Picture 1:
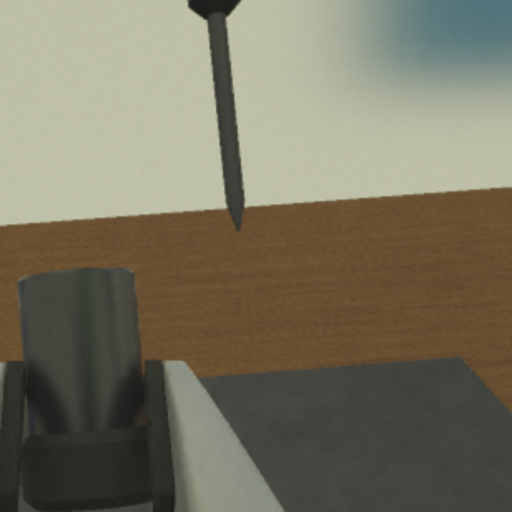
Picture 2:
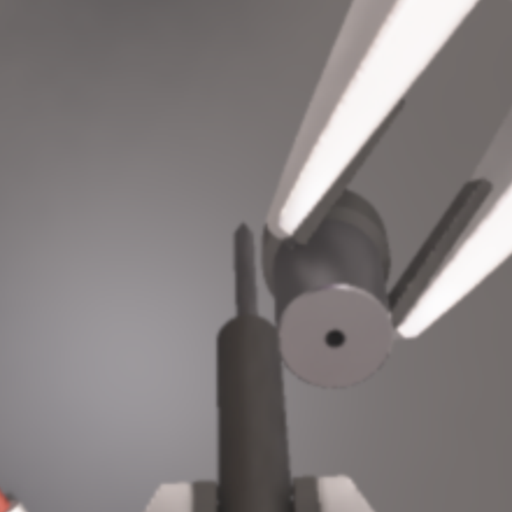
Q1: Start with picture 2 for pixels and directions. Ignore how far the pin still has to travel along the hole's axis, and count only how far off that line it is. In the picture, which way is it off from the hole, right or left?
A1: left
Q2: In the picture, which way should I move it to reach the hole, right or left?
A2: right
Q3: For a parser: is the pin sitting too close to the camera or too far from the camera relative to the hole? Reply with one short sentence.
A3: It is too close to the camera.
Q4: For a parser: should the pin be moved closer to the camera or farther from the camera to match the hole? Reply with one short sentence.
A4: It should be moved farther from the camera.
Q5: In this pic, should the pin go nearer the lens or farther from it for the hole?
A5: Farther
